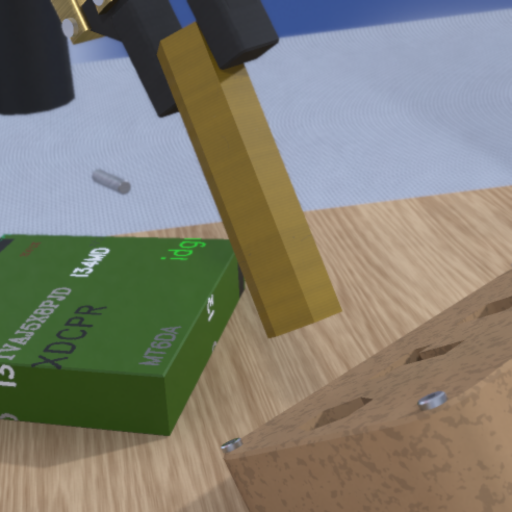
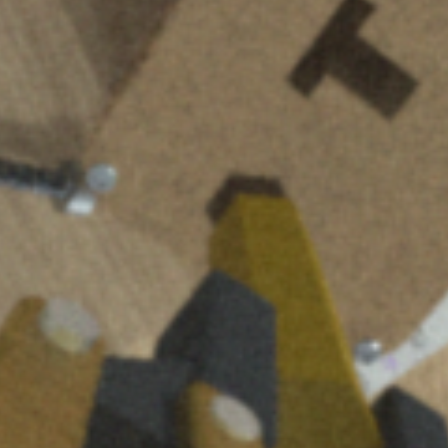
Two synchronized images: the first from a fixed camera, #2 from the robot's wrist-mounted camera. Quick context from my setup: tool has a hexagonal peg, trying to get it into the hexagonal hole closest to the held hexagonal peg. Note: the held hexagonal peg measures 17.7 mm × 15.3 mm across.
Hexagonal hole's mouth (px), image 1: (334, 413)
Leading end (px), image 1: (304, 325)
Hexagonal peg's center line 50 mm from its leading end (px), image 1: (221, 113)
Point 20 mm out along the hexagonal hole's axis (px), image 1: (294, 329)
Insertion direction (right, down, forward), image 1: [0.43, 0.90, -0.02]
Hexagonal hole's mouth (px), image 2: (250, 216)
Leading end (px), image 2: (261, 242)
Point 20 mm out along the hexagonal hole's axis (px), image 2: (249, 259)
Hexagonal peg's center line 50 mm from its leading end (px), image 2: (286, 370)
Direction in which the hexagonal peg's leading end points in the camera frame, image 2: [-0.09, -0.39, 0.92]
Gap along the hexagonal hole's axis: 20 mm
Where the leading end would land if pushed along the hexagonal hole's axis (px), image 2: (261, 200)
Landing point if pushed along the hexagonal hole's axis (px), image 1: (344, 407)
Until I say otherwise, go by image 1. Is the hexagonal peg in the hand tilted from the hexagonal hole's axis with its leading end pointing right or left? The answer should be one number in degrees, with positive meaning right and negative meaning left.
-4
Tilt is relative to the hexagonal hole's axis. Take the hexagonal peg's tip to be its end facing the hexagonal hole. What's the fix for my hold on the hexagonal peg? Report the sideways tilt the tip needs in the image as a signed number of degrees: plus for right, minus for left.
4°
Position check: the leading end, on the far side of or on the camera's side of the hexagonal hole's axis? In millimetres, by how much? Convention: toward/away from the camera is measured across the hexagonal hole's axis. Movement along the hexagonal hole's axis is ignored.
Far side, 3 mm
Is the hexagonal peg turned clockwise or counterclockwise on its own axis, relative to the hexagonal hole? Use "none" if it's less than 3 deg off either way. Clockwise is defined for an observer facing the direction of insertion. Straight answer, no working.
none
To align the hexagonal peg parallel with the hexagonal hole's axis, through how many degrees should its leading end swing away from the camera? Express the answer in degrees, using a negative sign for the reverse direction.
3
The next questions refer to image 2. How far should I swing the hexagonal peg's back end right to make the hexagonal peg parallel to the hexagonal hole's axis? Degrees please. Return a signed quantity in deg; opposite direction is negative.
-4
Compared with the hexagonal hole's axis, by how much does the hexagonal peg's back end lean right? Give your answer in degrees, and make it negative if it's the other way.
4
